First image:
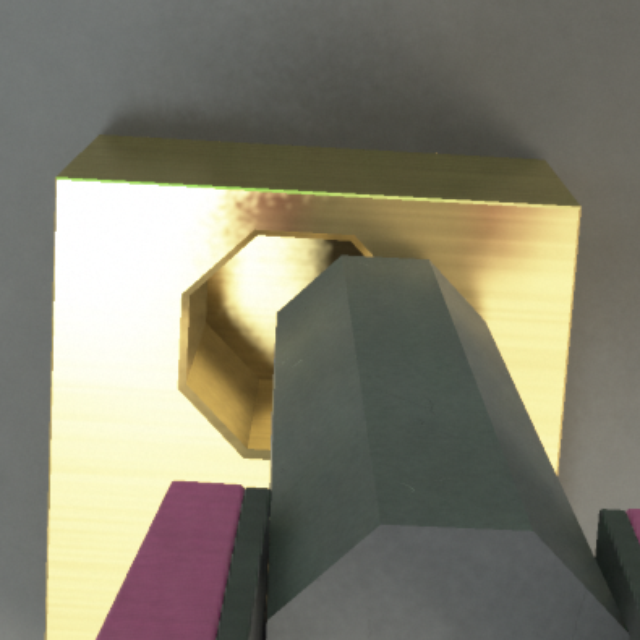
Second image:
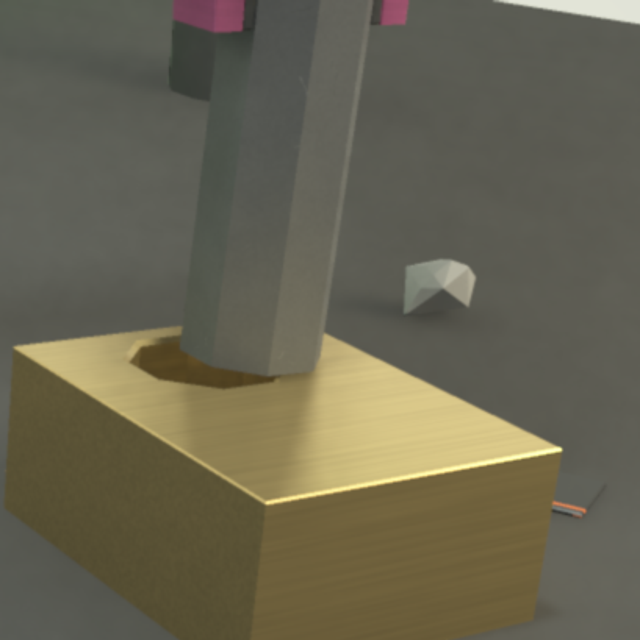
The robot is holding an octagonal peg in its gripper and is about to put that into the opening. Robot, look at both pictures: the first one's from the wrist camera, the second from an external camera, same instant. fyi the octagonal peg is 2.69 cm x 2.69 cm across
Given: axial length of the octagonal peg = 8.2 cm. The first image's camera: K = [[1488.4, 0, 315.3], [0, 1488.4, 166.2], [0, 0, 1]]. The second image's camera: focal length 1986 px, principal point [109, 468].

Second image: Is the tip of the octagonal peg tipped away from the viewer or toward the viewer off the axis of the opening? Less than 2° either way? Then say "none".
none

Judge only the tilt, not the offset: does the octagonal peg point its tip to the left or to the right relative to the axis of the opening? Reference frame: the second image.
left

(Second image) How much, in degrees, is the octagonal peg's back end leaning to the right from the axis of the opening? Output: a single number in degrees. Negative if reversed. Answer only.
1.6

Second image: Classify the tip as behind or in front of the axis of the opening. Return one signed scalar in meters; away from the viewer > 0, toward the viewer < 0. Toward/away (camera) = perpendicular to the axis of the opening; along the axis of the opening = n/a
0.006

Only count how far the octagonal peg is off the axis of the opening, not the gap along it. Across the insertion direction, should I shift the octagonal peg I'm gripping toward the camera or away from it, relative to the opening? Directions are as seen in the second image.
I should shift it toward the camera.

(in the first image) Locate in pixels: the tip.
[378, 358]

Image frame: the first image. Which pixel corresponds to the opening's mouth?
[298, 348]

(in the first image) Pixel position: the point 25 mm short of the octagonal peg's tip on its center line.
[392, 427]

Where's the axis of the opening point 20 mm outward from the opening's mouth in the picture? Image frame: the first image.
[293, 400]

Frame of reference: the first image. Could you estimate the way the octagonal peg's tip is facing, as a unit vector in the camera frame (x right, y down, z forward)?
[-0.02, -0.18, 0.98]

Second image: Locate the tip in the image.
[250, 352]

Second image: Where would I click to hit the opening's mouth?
[205, 360]

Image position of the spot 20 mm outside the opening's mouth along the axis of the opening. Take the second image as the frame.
[215, 263]

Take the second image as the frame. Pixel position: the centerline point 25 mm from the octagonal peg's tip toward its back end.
[266, 231]

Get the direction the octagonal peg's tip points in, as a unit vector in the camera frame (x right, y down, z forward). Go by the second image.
[-0.10, 0.93, 0.35]

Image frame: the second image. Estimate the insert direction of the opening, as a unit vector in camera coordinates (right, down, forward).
[-0.07, 0.93, 0.37]

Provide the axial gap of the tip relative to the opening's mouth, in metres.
0.001

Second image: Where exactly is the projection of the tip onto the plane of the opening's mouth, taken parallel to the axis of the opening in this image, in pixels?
[250, 355]

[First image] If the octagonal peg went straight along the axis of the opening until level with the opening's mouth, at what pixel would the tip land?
[378, 357]
